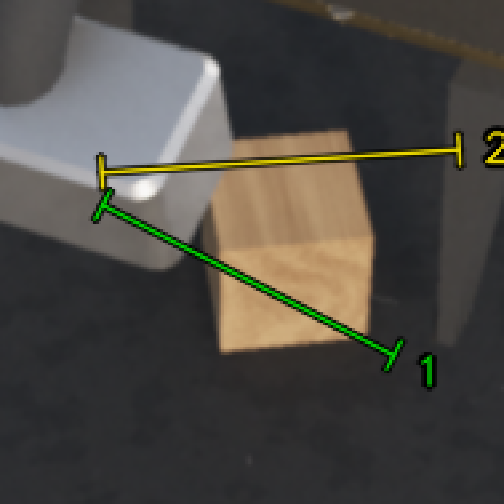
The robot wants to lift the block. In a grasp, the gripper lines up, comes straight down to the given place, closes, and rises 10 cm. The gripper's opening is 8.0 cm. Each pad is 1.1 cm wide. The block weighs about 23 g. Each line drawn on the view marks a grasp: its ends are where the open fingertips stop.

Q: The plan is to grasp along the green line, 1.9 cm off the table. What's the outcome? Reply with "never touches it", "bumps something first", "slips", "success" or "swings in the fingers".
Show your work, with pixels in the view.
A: Open fingertips: [102, 205] and [393, 355]
Way in: clear.
The fingers overlap it by 1.4 cm from their tips.
They meet a corner or a slope.
That's too steep for friction to hold.
Answer: slips
